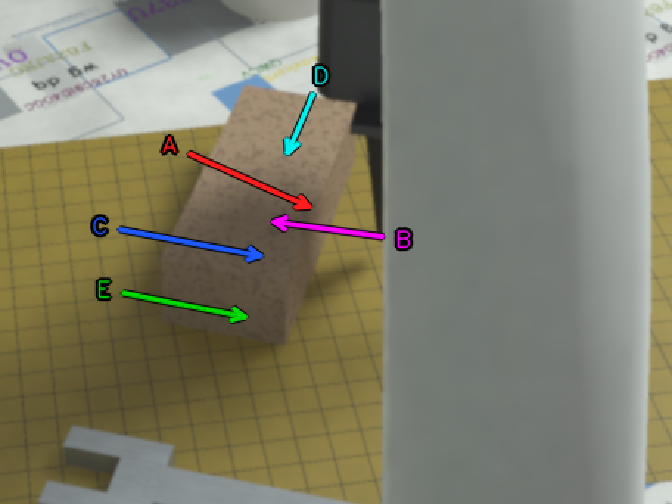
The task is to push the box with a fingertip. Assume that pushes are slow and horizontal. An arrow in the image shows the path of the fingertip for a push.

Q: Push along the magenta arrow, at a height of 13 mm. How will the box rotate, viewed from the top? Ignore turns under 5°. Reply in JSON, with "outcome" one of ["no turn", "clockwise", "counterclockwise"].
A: {"outcome": "no turn"}
